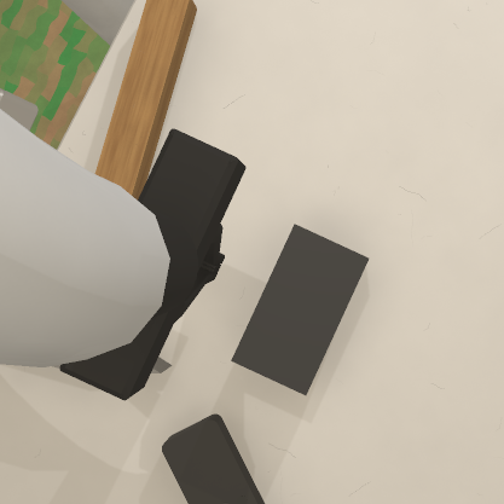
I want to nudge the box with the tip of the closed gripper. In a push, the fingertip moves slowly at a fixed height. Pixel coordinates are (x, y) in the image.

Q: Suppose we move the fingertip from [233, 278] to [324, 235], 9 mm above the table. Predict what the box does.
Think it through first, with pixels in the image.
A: In the image, it goes mostly right.
The center of mass is at [302, 306].
The push's line passes above the center of mass.
Pushing right, above the center of mass, turns it clockwise.
Answer: It slides, and turns clockwise by about 30° (seen from above).
